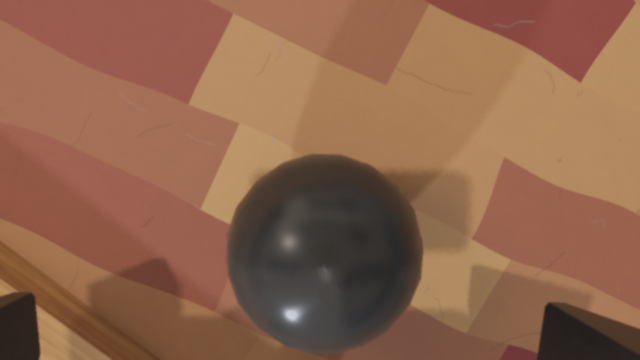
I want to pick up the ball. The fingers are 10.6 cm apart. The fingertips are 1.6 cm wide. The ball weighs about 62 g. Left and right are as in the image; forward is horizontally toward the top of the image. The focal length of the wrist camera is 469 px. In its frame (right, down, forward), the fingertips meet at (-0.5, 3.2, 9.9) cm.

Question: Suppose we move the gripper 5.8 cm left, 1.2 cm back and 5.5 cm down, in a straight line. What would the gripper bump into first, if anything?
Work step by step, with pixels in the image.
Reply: Path of the gripper's tip: (295, 329) to (120, 278)
Height above the table: 7.2 cm to 1.8 cm
After 3.4 cm, a finger hits the ball at (405, 291).
Answer: The ball
